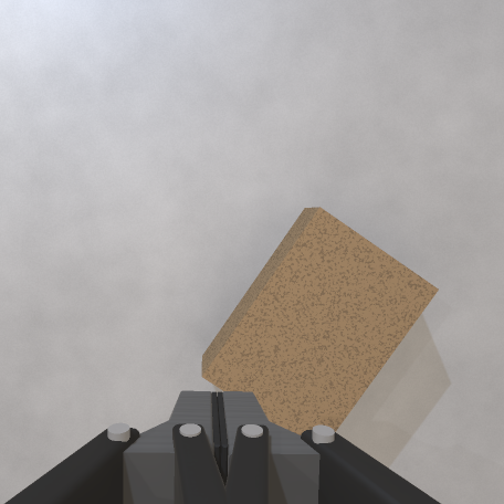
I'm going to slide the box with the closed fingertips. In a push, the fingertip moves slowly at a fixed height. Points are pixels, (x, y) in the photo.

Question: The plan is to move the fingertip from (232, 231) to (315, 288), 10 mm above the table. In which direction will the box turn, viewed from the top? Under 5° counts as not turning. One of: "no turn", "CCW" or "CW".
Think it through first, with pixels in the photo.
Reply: In the photo, it goes mostly right.
The center of mass is at (311, 325).
The push's line passes above the center of mass.
Pushing right, above the center of mass, turns it clockwise.
Answer: CW
